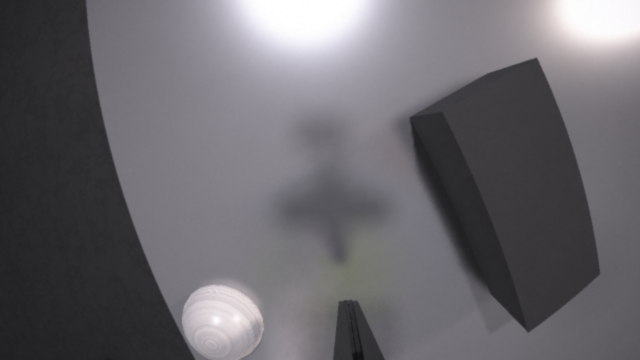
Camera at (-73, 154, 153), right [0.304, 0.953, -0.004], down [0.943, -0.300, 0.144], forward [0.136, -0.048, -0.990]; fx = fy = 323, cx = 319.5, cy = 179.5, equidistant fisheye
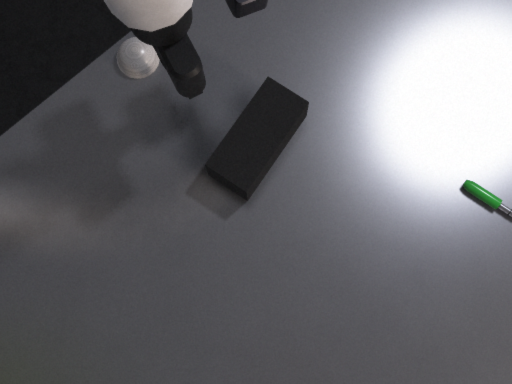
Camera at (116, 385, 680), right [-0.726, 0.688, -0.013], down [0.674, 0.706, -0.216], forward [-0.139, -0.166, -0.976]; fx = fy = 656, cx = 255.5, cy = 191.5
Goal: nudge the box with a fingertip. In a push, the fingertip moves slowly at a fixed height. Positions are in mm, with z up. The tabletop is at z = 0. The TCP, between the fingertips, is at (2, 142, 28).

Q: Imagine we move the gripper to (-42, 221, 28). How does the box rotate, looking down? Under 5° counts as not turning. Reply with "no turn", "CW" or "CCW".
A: CW
